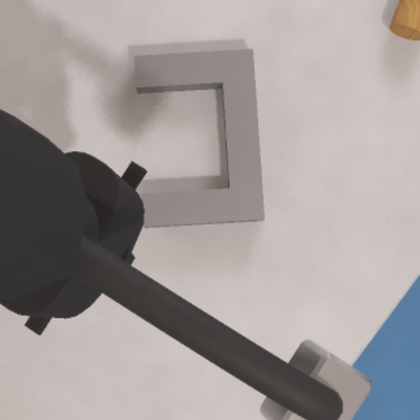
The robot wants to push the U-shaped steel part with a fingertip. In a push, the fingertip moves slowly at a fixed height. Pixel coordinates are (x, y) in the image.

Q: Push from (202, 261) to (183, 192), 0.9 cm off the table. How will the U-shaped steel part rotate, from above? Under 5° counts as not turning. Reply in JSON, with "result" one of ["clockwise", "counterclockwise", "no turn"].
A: {"result": "clockwise"}
